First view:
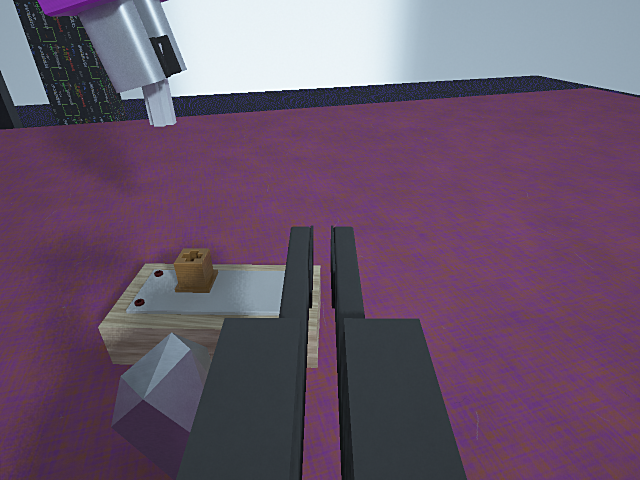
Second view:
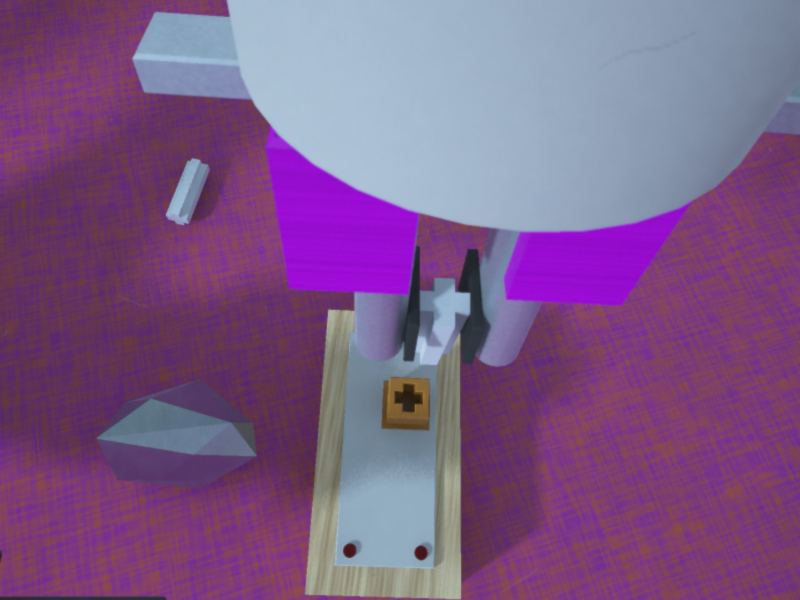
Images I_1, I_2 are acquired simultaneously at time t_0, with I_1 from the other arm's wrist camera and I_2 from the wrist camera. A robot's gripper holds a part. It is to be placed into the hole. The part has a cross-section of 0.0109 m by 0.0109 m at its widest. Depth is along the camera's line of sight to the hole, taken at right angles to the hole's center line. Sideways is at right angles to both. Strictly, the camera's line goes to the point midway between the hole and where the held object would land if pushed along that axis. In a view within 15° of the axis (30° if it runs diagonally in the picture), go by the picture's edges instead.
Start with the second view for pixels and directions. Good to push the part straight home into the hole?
Yes. It's lined up and straight, so push it straight in.
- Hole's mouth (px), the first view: x=191, y=255
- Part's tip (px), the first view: x=163, y=123
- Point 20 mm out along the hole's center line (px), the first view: x=185, y=224
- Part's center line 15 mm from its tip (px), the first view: x=156, y=90
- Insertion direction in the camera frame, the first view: [0.00, 0.85, 0.52]
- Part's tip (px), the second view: x=428, y=345
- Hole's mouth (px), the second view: x=409, y=397
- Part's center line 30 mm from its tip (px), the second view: x=442, y=307
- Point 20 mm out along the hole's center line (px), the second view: x=413, y=386
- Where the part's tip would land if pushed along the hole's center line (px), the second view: x=408, y=397
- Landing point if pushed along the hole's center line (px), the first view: x=191, y=255
